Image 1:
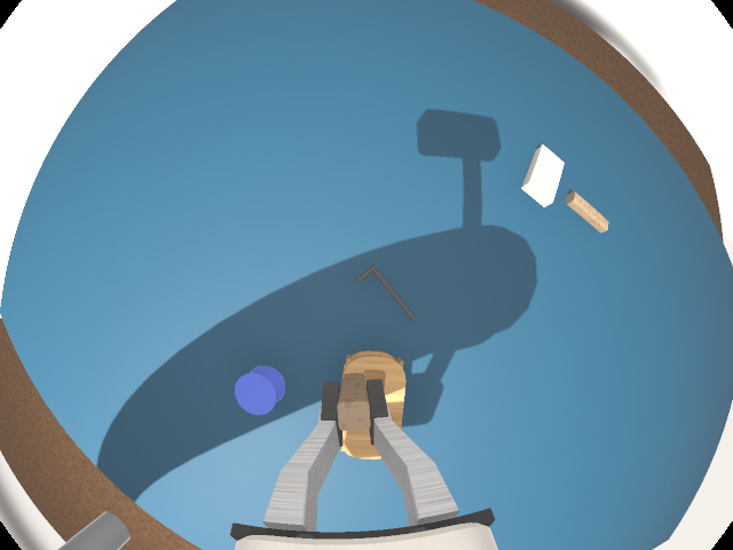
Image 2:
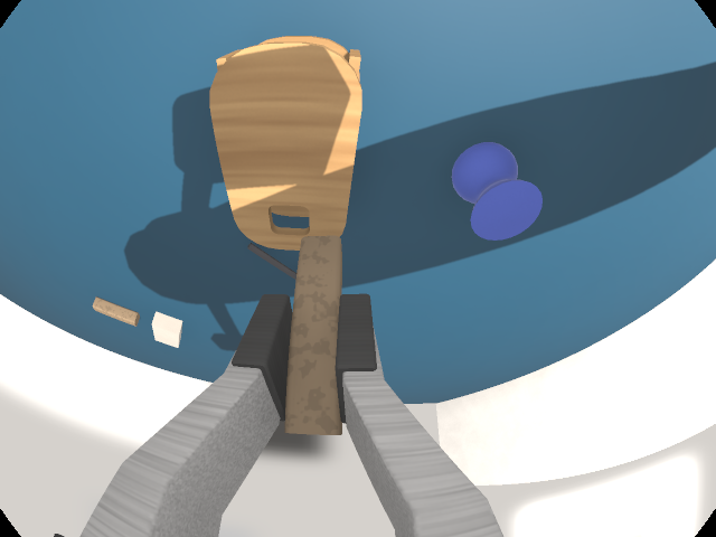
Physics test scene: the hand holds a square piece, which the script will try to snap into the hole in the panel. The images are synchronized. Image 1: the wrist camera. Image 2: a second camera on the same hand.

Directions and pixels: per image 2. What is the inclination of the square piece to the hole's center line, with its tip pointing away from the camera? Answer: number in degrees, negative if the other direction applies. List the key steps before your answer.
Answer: If it were straight, the square piece would be seen about 50° from end-on
It's seen about 51° from end-on
Its rear end leans 51 - 50 = 1° further from the camera, so its tip points nearer to the camera
=> -1

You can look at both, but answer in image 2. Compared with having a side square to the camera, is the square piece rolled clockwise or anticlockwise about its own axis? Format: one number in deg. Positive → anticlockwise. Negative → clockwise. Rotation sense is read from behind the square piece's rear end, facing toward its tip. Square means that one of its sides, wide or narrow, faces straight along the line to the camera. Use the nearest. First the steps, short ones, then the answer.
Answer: Across its tip, its midline runs from (303, 249) to (341, 248)
Square to the camera, that would run from (303, 247) to (341, 250)
So it's rolled about 8° anticlockwise
=> 8
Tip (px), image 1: (354, 383)
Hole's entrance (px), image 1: (373, 380)
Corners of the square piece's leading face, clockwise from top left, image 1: (342, 373), (364, 372), (365, 392), (344, 393)
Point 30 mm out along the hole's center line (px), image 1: (377, 394)
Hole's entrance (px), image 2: (289, 220)
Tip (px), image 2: (322, 248)
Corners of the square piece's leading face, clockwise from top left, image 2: (300, 236), (340, 235), (342, 259), (306, 260)
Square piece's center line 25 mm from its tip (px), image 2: (318, 314)
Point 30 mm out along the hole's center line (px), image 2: (276, 288)
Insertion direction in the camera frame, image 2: [-0.02, -0.81, 0.59]
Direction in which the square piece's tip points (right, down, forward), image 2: [-0.02, -0.82, 0.57]
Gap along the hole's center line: 12.2 mm
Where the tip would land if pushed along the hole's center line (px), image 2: (324, 224)
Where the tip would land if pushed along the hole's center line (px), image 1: (353, 378)
